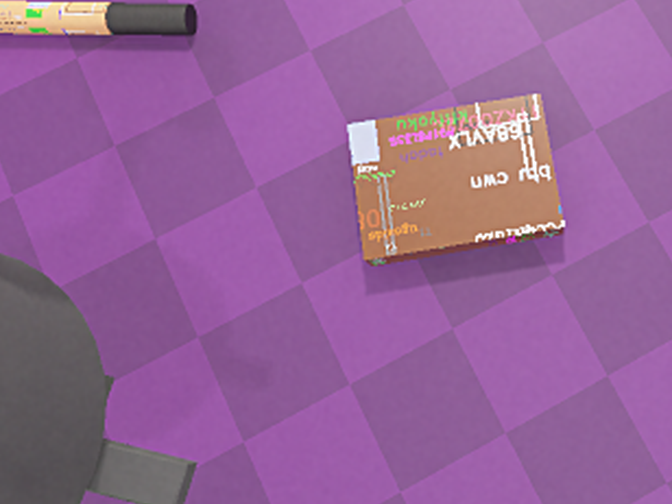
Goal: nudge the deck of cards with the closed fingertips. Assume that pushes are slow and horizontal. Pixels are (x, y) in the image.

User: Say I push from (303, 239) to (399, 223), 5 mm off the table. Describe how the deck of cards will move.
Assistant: It slides, and turns counterclockwise by about 10° (seen from above).
